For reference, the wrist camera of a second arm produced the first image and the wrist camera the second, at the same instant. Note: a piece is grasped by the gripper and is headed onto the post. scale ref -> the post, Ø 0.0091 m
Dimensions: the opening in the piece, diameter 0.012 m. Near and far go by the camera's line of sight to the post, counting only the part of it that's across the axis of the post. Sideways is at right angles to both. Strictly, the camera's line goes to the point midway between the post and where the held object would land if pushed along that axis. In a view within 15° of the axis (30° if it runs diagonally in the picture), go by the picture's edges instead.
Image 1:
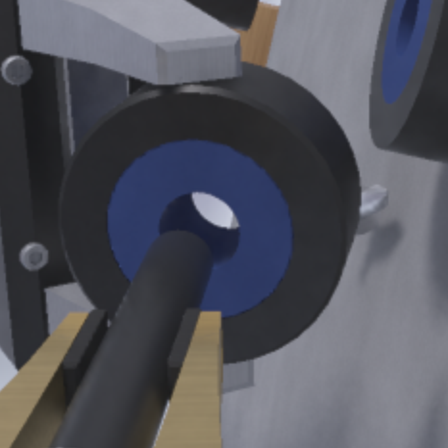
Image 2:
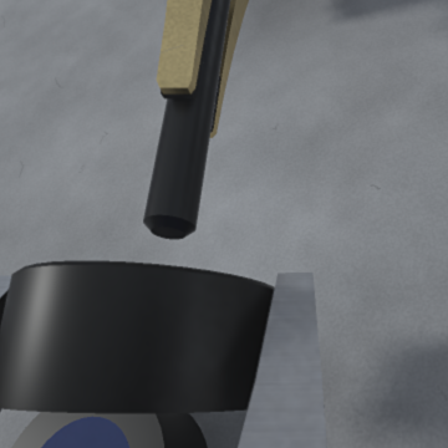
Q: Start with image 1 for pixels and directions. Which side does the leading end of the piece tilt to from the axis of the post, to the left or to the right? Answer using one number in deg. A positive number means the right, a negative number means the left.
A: -6

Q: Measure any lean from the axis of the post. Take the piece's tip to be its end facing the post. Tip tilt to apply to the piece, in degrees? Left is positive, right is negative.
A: -6°

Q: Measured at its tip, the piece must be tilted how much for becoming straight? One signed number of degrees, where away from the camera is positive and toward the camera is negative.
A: -3°

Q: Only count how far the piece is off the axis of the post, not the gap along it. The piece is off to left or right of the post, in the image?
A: Right

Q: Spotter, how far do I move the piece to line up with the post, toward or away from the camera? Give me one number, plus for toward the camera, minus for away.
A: -1 mm

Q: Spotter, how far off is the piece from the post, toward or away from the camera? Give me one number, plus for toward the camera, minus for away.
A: +1 mm
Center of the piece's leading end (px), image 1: (199, 232)
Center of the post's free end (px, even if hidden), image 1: (181, 258)
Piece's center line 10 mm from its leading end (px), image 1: (215, 210)
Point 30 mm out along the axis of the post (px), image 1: (208, 192)
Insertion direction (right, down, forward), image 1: [-0.03, 0.31, -0.95]
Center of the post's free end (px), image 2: (168, 233)
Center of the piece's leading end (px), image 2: (160, 287)
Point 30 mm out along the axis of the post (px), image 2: (137, 410)
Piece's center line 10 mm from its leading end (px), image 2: (152, 345)
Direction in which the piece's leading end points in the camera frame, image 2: [0.03, -0.96, 0.27]
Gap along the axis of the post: 10 mm
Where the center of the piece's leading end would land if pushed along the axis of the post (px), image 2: (169, 235)
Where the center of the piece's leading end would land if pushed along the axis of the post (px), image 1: (189, 255)

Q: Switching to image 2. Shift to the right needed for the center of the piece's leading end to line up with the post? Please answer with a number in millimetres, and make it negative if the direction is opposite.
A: 0
